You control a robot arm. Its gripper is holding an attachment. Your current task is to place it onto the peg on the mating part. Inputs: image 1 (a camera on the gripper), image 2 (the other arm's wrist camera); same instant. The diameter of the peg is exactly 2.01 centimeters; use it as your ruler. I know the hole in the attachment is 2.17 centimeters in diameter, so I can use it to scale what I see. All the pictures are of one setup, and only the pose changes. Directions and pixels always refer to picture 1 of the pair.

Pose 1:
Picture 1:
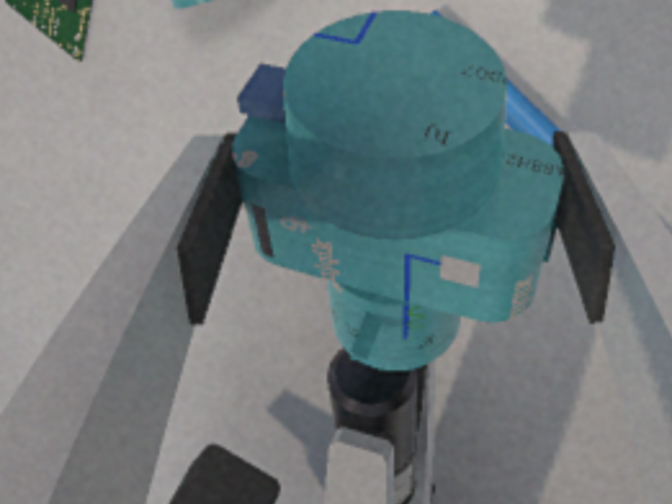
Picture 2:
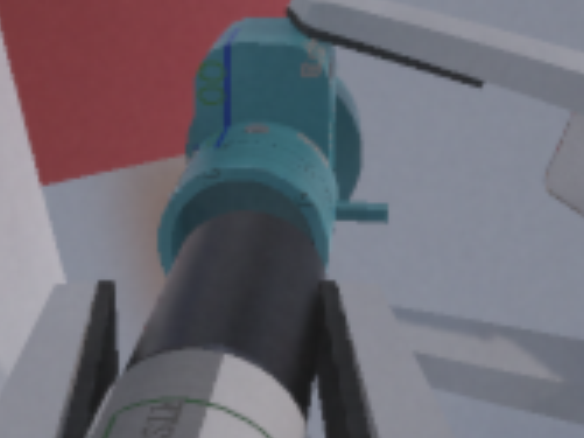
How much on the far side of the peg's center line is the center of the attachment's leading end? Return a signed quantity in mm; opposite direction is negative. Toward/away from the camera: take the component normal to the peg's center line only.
2.0
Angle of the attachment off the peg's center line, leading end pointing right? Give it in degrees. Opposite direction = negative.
0.0
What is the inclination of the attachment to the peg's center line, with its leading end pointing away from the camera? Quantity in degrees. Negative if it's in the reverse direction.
0.0
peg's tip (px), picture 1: (372, 371)
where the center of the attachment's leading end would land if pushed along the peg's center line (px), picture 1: (396, 363)
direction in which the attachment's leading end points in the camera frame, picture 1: [0.00, 0.68, 0.73]
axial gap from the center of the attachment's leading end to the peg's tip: 20.3 mm

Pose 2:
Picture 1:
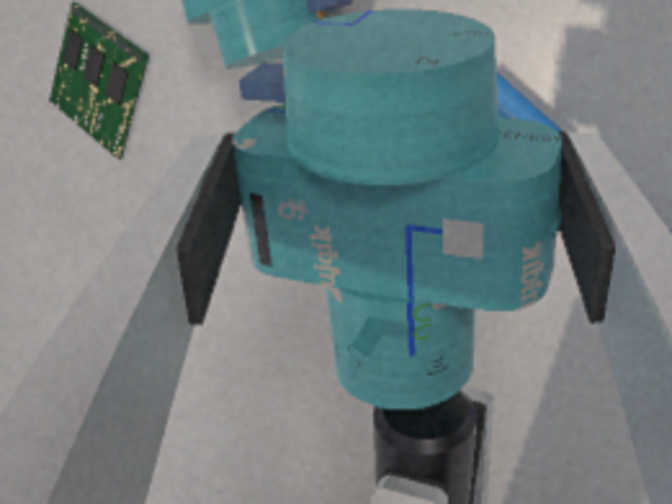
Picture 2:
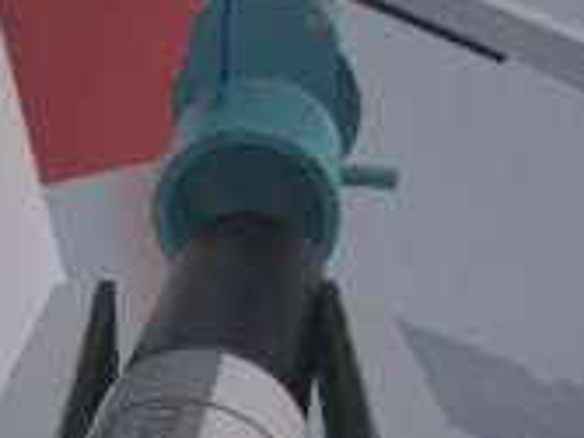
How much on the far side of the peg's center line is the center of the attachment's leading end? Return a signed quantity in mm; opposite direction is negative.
3.4
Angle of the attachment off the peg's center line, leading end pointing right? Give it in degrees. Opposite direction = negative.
2.2
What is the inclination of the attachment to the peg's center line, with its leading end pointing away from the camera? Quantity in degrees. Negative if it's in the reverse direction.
-3.7
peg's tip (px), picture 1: (425, 408)
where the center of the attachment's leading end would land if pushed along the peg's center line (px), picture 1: (404, 395)
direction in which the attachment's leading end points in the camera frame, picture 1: [0.04, 0.90, 0.44]
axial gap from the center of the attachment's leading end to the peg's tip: 8.7 mm

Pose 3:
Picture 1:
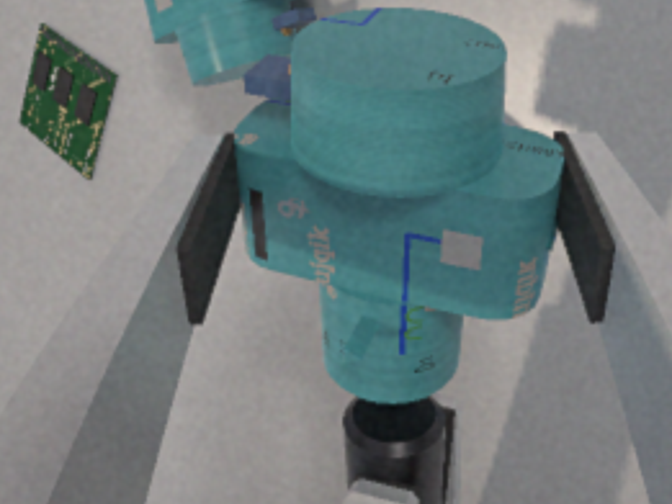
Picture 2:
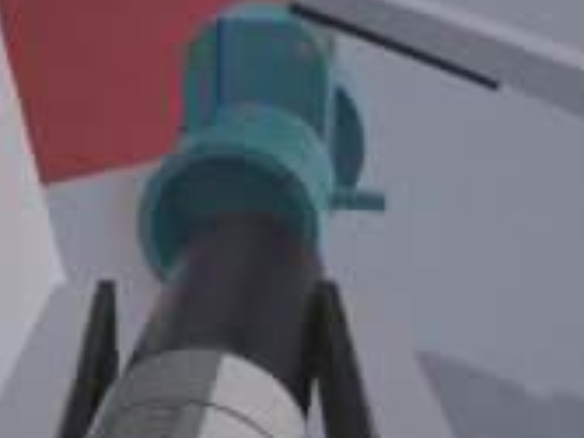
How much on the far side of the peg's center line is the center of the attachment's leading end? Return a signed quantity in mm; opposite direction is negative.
5.2
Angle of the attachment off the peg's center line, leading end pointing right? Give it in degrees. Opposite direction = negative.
-1.5
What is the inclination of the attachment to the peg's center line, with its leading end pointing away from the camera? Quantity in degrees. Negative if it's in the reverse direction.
2.3
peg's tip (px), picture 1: (394, 412)
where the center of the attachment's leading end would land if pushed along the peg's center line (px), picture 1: (391, 394)
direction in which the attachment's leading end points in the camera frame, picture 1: [-0.02, 0.86, 0.50]
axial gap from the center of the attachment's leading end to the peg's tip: 10.8 mm

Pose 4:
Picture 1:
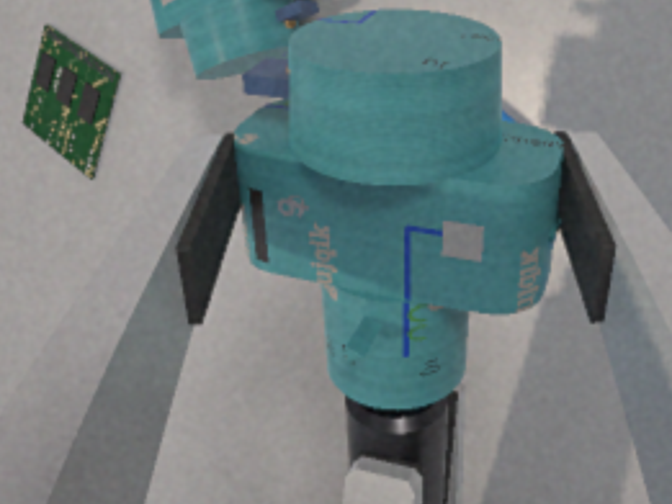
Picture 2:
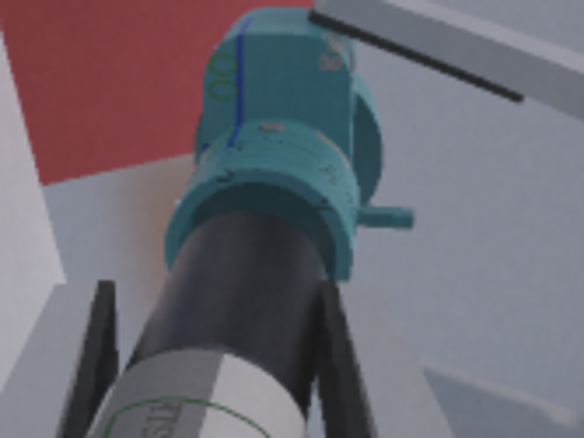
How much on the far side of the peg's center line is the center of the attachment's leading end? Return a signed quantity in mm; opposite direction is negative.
0.0
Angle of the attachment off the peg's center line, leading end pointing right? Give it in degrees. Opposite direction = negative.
0.0
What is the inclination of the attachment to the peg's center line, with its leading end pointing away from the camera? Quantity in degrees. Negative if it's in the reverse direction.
0.0
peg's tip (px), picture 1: (396, 389)
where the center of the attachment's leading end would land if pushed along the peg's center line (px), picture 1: (396, 389)
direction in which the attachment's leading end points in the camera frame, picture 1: [0.00, 0.90, 0.44]
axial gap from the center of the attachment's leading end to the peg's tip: 6.8 mm
